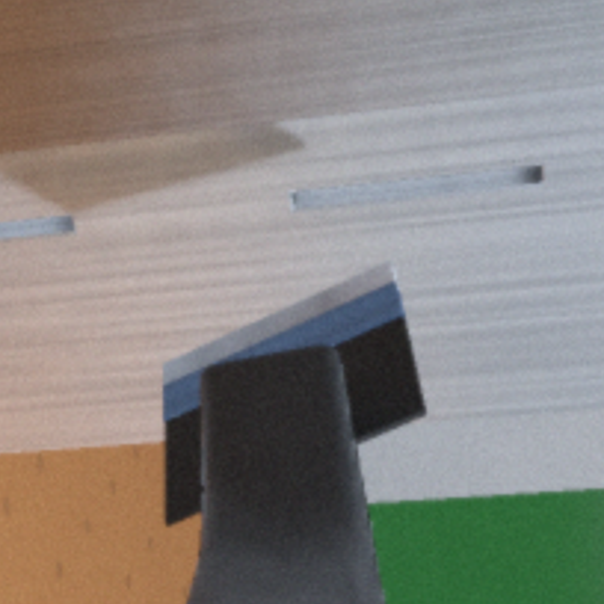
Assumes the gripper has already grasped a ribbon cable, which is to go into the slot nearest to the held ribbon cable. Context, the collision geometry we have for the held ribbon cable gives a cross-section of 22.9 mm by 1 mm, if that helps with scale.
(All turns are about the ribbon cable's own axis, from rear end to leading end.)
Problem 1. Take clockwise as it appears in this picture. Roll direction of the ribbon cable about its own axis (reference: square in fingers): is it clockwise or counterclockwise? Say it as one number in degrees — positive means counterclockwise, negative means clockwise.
15

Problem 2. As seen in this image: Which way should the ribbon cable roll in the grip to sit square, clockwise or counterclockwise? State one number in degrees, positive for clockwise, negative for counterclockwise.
15
